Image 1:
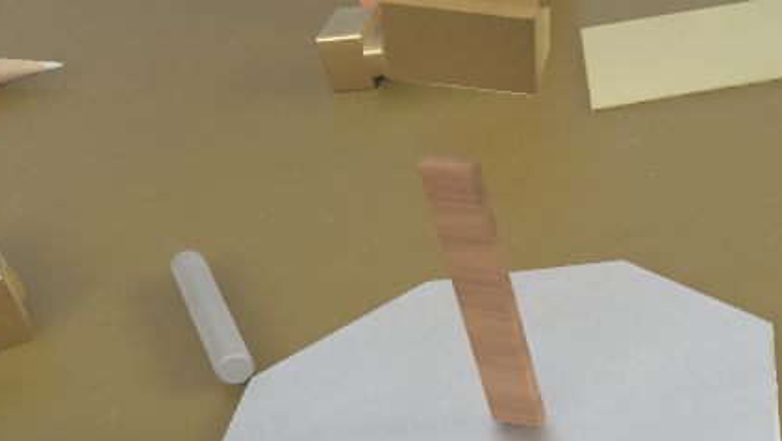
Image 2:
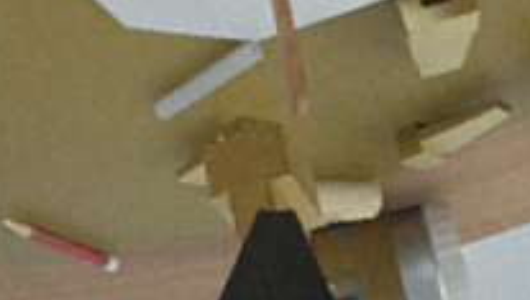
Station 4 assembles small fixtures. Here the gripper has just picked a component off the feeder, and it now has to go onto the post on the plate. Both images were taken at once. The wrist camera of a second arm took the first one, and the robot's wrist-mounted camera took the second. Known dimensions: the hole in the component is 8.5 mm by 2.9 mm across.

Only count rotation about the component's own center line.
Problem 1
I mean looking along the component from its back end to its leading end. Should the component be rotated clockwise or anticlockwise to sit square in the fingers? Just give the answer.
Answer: clockwise
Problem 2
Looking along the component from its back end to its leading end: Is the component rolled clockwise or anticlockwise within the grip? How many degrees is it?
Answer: anticlockwise, 19°
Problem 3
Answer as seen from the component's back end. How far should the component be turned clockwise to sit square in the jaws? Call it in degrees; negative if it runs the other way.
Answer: 19
